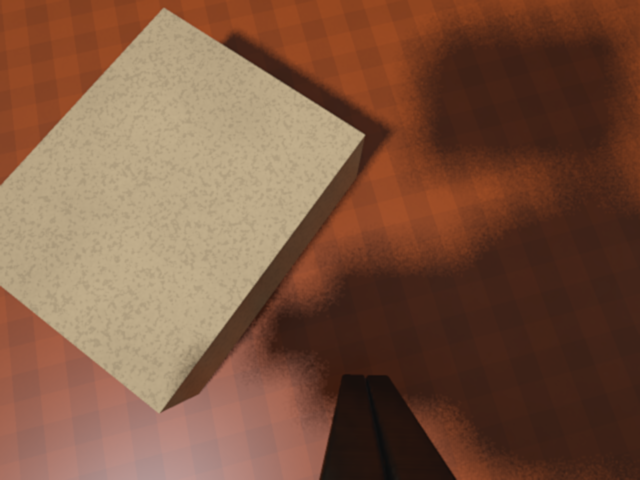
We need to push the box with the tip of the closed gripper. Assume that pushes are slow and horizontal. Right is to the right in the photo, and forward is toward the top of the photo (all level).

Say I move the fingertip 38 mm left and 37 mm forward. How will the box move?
It slides along with almost no turn.
